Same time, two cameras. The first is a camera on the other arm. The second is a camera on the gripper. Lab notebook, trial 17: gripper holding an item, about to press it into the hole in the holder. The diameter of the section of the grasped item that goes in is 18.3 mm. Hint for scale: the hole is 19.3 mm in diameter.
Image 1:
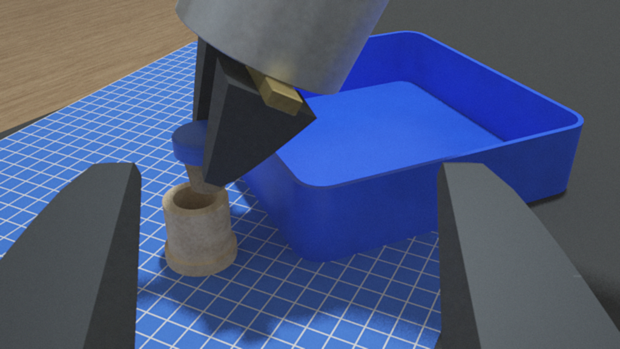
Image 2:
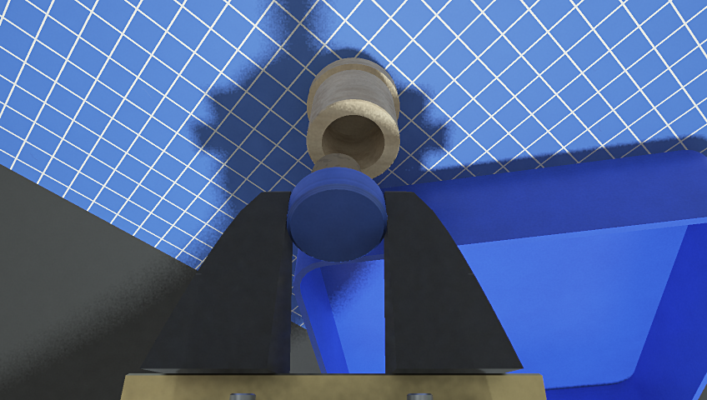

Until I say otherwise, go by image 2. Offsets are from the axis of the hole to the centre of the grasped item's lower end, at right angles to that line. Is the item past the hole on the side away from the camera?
Yes
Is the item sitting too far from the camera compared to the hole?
Yes
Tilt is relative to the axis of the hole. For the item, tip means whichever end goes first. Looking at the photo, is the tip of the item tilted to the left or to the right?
To the left.
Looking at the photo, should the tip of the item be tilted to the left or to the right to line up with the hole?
To the right.
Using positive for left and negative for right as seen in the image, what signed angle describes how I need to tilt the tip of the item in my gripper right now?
-2.2°
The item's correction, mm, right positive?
4.7 mm
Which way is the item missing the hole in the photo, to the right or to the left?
It's missing it to the left.
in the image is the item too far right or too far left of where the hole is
too far left
